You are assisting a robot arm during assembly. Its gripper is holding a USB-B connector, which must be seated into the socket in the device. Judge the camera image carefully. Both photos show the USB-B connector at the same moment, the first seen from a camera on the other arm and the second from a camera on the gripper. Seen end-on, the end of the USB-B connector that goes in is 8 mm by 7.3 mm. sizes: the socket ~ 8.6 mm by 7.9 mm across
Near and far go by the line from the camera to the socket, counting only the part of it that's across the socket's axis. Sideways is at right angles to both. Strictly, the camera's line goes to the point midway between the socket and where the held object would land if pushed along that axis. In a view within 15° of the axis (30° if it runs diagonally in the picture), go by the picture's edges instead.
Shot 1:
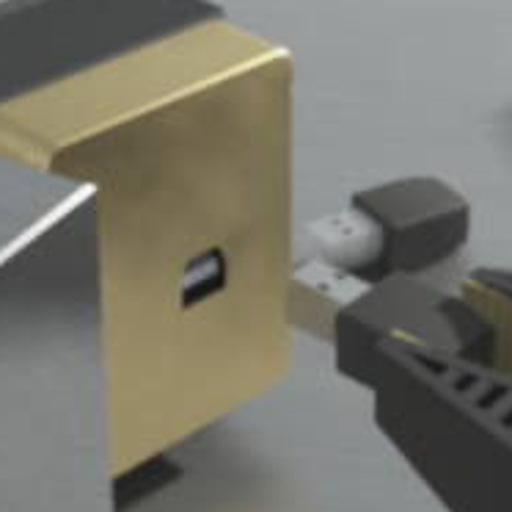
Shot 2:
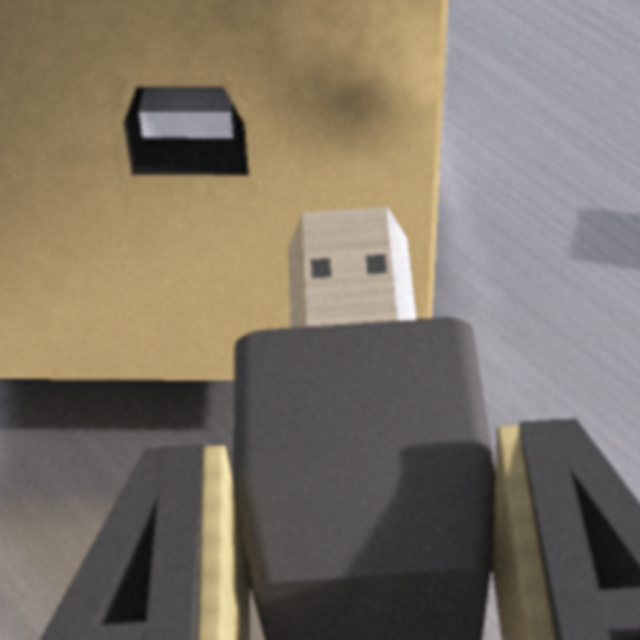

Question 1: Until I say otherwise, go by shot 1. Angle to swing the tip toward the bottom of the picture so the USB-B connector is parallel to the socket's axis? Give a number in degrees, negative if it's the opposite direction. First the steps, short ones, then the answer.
Tip at [301, 287]
10 mm back along its center line: [355, 314]
If it were straight, that would be at [351, 316]
The difference has a component of 3.4 px toward the top of the picture
At about 7.12 px/mm, that's 3.4 / 7.12 = 0.5 mm
Its tail end leans asin(0.5 / 10) = 3° that way, so its tip points toward the bottom of the picture
Final answer: -3

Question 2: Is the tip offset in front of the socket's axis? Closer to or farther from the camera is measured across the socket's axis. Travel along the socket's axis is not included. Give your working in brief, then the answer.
Shot 1: tip at [301, 287], socket at [203, 275]
Shot 2: tip at [347, 247], socket at [185, 131]
Let g be the gap along the axis, d the offset away from shot 1's camera, and s the offset downward in shot 1
s ≈ -5.6 mm
In shot 1 it looks 13.1 mm out along the axis: 0.78 g + 0.63 d + 0.01 s = 13.1
In shot 2 it looks 12.0 mm across the axis (right is positive): 0.86 d - 0.52 s = 12.0
Solving: g = 8.3 mm, d = 10.6 mm
Final answer: No

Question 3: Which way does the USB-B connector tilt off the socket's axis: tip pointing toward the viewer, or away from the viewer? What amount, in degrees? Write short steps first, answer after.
If it were straight, the USB-B connector would be seen about 54° from end-on
It's seen about 57° from end-on
Its tail end leans 57 - 54 = 3° away from the viewer, so its tip points toward the viewer
Final answer: 3° toward

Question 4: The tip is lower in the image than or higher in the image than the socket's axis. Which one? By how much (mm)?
5.6 mm higher
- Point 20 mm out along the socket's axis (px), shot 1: [302, 334]
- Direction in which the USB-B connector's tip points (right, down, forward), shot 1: [-0.73, -0.31, 0.61]
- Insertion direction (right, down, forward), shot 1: [-0.68, -0.33, 0.65]
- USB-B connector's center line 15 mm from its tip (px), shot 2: [359, 414]
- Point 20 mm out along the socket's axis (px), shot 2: [152, 336]
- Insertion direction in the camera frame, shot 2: [0.02, -0.74, 0.68]
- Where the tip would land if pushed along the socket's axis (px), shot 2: [349, 169]
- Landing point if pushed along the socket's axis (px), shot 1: [262, 265]

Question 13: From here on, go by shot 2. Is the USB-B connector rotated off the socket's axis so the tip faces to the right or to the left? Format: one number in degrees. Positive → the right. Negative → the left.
-4

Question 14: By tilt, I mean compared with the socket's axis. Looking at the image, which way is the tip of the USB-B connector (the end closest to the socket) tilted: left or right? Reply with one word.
left
